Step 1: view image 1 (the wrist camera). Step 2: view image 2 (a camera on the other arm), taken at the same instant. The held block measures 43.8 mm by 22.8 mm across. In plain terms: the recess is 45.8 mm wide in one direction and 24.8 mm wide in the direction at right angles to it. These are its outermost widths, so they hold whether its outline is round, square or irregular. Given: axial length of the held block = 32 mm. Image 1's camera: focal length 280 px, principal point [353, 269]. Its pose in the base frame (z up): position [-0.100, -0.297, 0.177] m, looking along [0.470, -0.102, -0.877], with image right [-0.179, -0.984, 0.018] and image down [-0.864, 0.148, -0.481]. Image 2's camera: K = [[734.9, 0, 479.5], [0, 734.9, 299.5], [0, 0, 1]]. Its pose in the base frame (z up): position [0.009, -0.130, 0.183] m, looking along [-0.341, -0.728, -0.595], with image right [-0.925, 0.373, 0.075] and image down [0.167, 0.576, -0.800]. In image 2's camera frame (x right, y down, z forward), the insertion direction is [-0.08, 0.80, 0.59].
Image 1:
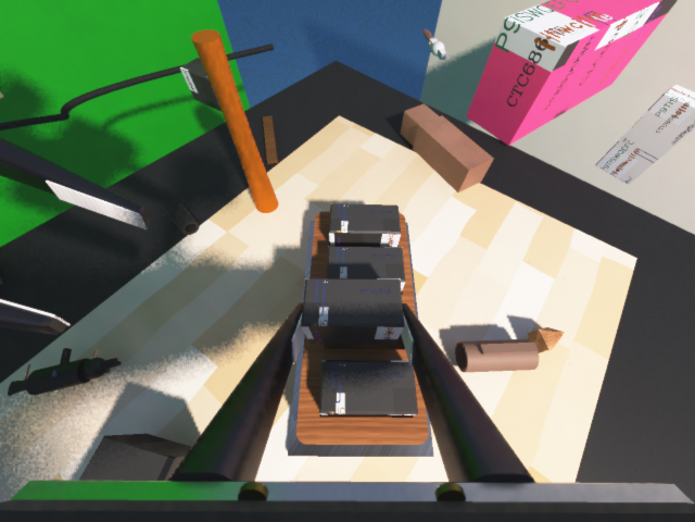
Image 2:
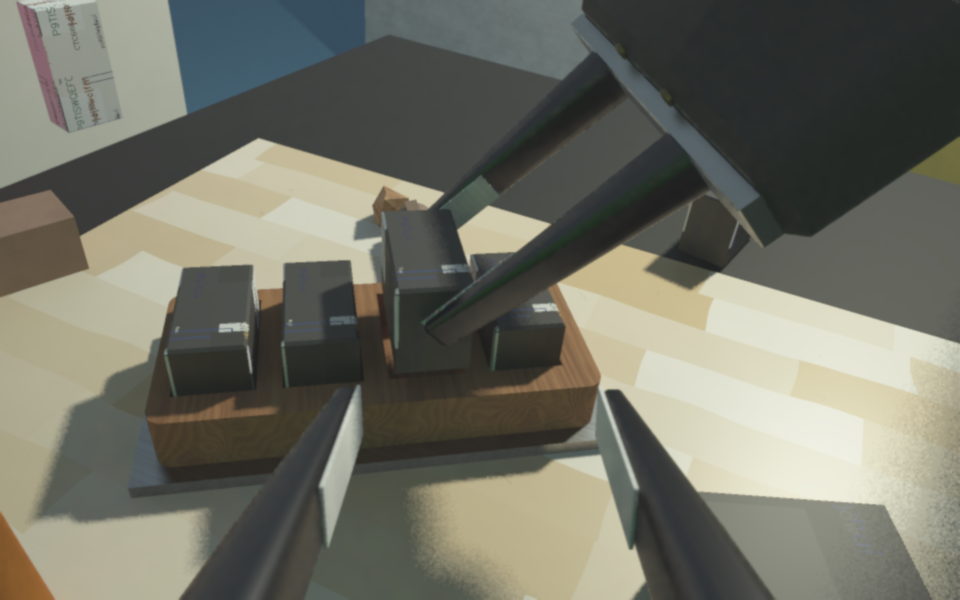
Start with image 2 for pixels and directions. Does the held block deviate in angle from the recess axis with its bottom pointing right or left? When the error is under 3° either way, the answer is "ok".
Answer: ok

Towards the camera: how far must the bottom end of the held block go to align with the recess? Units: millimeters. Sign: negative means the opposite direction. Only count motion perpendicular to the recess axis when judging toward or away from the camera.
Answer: -7.0

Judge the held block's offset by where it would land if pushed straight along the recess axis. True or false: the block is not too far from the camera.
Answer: True

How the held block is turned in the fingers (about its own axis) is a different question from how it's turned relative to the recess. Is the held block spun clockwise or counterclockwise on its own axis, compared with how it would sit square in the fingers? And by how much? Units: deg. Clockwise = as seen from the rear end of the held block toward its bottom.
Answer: 0°
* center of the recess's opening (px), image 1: [365, 327]
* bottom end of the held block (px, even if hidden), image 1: [352, 323]
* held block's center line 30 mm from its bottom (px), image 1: [352, 302]
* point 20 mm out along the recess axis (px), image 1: [367, 315]
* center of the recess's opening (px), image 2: [418, 330]
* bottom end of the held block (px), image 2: [422, 327]
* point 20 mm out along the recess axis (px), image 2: [420, 283]
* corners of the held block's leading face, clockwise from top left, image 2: [384, 290], [444, 287], [465, 368], [398, 373]
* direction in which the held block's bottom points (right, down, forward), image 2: [-0.08, 0.79, 0.61]
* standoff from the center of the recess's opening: 7.3 mm
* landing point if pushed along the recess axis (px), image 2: [422, 344]
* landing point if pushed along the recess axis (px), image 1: [352, 327]
